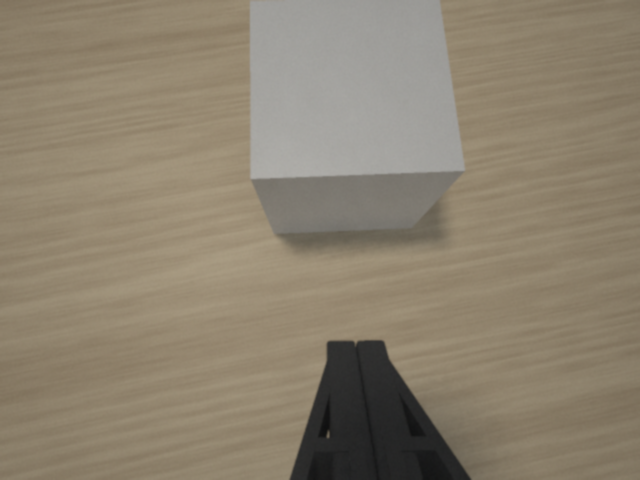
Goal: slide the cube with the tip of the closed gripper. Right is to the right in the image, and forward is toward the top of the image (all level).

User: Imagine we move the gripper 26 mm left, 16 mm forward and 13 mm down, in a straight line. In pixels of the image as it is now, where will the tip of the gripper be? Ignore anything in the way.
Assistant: (261, 297)

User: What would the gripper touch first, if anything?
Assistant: Nothing
